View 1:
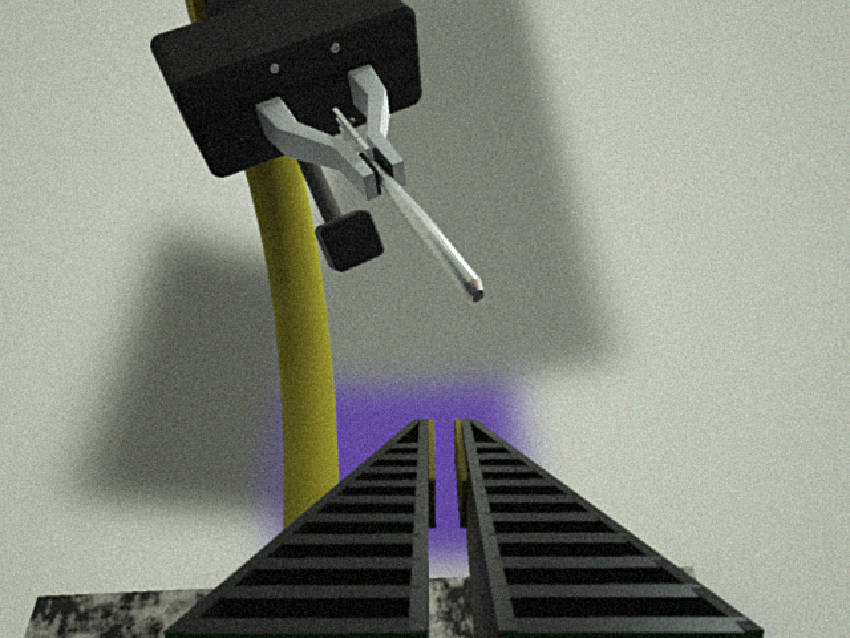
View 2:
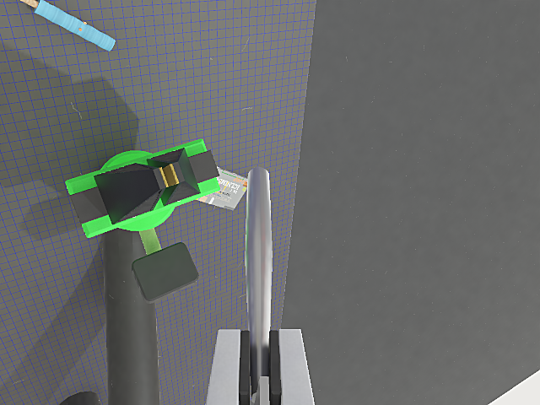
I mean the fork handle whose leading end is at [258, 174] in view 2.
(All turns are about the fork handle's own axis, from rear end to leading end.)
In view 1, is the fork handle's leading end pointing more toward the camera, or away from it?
Toward

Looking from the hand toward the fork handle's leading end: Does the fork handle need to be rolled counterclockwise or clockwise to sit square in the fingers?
Counterclockwise

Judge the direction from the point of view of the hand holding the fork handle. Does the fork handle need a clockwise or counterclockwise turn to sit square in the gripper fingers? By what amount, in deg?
Counterclockwise, 6°
